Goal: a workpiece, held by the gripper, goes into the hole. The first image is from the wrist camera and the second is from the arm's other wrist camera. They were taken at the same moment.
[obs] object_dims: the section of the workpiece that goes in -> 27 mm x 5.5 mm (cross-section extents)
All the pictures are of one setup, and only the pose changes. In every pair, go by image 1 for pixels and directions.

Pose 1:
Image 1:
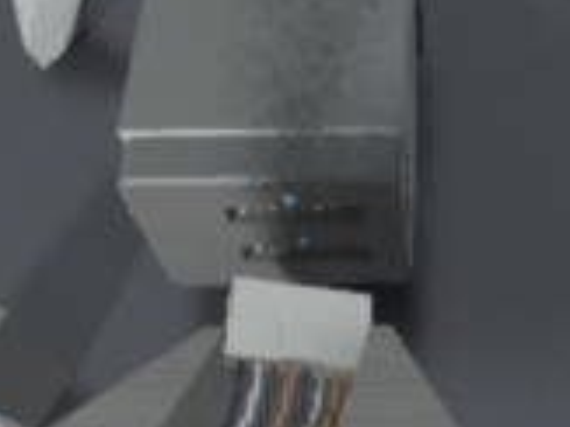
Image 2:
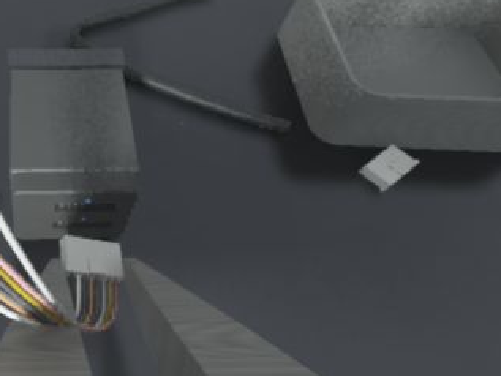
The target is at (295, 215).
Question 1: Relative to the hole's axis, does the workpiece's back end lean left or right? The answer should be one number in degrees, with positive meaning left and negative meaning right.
-1

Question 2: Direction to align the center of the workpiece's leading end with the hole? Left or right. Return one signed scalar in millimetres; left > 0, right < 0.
2.4

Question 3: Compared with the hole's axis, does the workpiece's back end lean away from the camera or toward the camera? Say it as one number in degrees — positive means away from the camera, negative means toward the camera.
2

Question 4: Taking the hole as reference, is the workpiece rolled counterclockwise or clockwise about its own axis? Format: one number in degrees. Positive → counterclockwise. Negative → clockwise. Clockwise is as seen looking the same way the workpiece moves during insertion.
-22

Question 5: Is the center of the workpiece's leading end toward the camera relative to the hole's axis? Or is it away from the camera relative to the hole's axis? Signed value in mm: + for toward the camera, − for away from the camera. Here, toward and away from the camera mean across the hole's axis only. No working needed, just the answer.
-5.1

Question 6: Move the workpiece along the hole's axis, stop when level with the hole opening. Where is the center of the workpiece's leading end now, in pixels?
(306, 230)

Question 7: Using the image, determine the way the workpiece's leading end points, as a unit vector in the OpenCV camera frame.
[-0.04, -0.91, 0.42]

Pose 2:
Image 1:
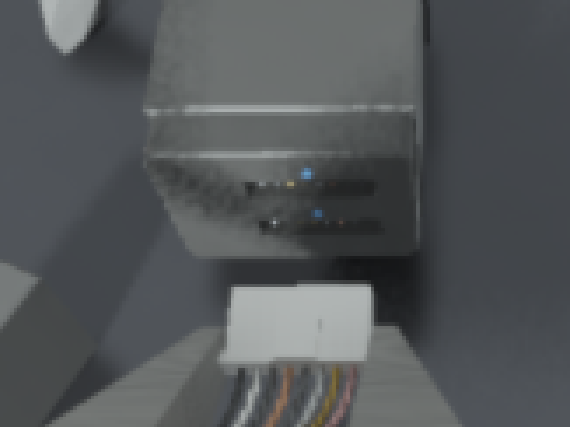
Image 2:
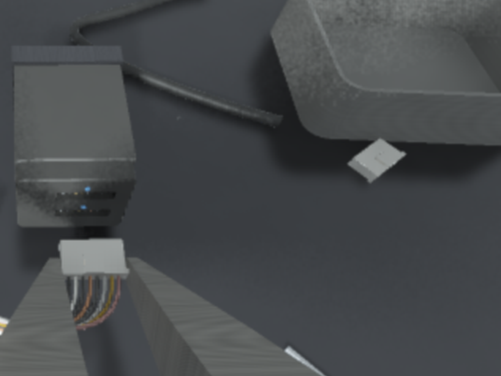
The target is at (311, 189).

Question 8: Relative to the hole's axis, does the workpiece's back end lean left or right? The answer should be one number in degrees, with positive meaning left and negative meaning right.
0

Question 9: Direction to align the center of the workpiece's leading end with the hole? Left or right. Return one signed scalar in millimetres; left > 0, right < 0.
0.0

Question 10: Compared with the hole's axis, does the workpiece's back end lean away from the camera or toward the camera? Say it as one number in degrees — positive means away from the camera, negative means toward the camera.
0

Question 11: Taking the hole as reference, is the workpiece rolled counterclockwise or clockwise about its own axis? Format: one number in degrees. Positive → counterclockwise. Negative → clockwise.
0

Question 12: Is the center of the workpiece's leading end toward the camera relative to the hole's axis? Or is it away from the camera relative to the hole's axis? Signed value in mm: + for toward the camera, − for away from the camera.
0.0

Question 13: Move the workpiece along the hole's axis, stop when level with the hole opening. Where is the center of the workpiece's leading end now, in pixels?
(311, 189)

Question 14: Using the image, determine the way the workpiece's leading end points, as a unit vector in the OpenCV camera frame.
[-0.02, -0.89, 0.45]
